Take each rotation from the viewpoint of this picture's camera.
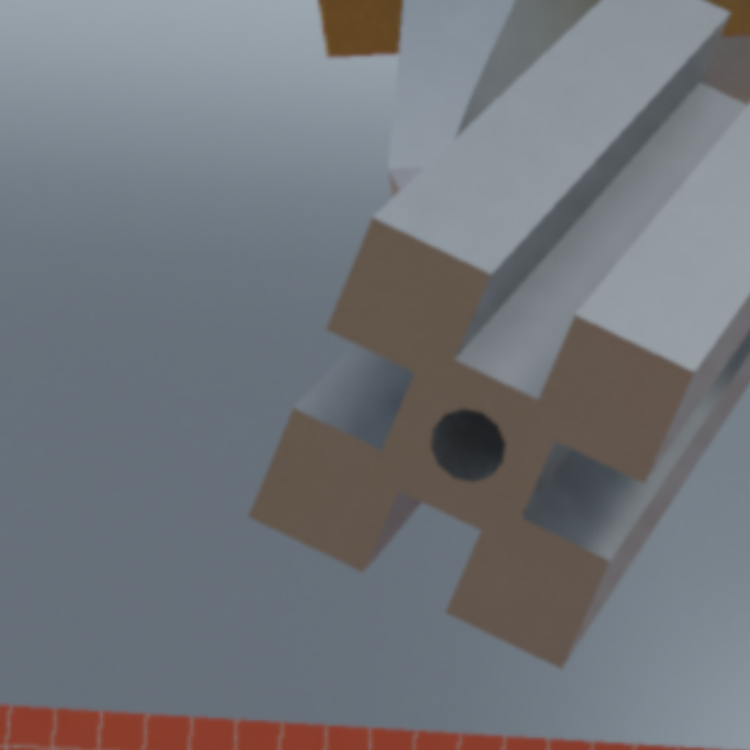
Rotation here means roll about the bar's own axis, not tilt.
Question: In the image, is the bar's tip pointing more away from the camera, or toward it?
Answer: Toward

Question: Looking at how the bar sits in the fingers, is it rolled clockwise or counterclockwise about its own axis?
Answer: Clockwise

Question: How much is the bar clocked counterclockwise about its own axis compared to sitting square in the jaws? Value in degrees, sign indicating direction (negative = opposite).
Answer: -29
